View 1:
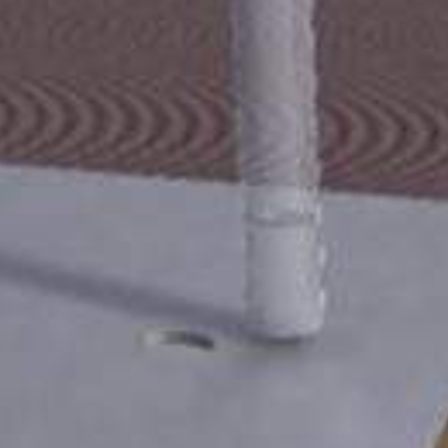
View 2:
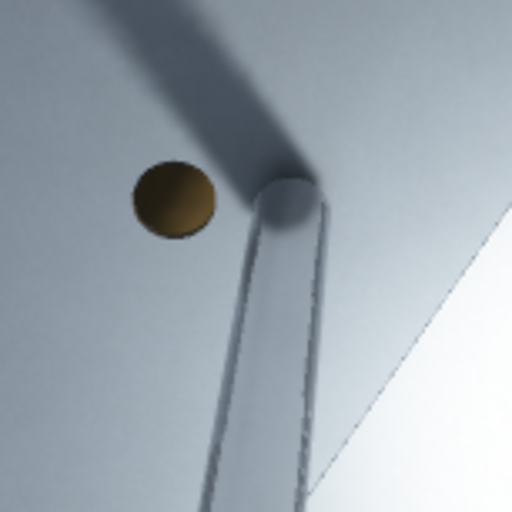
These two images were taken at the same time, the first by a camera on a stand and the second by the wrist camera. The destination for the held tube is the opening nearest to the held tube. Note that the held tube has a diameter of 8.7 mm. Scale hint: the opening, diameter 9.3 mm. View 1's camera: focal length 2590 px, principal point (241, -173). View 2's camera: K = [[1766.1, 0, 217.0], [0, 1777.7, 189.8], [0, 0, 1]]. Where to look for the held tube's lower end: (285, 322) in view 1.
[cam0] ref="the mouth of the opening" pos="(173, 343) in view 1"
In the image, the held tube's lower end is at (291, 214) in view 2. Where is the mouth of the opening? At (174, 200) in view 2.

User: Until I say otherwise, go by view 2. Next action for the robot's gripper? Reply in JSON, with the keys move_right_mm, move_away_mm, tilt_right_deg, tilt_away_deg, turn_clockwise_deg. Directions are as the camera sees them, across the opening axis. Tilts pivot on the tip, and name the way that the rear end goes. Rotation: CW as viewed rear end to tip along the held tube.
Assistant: {"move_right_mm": -12.9, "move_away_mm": -1.2, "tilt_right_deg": 6, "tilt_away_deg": -3, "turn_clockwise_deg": 0}
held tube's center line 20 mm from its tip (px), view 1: (278, 152)
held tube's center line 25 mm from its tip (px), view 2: (276, 327)
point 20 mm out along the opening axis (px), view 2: (169, 276)
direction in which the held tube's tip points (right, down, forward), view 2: [0.10, -0.42, 0.90]
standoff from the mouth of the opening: 2 mm
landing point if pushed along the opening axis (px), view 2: (291, 207)
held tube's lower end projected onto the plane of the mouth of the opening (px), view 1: (285, 338)

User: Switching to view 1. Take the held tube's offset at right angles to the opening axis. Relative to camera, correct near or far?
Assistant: Near

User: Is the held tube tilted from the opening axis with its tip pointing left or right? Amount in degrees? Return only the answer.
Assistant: 4° right

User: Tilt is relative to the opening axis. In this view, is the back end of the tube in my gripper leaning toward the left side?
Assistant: Yes
